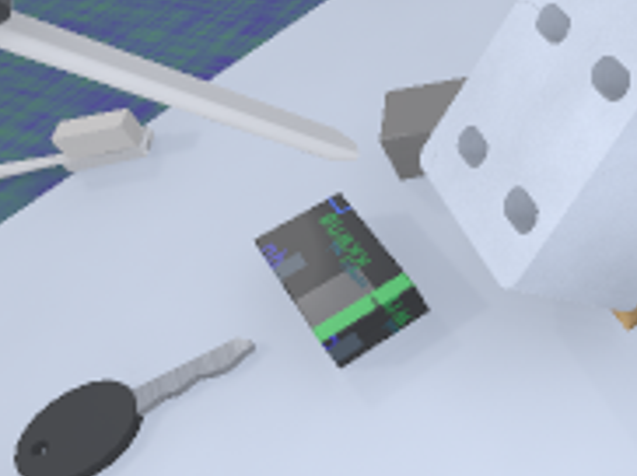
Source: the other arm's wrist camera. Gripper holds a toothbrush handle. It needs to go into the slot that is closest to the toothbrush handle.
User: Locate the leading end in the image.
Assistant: (354, 152)

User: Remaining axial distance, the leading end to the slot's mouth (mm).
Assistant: 39 mm

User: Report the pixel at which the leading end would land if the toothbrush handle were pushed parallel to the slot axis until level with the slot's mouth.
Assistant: (518, 202)

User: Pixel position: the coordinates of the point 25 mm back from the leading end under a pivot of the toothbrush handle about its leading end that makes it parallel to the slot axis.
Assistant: (211, 107)

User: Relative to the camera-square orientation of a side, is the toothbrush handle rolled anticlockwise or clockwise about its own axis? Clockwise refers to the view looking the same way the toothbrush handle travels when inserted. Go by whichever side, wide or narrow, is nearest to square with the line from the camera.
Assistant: clockwise

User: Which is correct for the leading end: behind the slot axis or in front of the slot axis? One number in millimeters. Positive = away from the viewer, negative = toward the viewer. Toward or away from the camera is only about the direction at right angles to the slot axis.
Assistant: 2

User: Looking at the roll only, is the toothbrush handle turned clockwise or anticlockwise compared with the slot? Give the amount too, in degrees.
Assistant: Hard to tell from this view: somewhere between 8 degrees clockwise and 24 degrees anticlockwise. I'd look again from closer, or from another side.

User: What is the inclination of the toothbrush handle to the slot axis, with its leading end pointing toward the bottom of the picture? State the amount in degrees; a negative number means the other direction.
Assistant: 2

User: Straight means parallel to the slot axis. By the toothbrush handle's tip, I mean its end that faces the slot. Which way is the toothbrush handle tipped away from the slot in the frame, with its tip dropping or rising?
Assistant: dropping

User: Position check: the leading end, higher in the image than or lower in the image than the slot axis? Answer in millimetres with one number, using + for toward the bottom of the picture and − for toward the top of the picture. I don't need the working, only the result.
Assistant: -1

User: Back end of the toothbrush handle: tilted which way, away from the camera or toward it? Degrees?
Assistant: Away from the camera, 10°

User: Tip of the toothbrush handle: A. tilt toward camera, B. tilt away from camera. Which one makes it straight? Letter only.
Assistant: B

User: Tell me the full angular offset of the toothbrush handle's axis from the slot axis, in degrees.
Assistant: 11
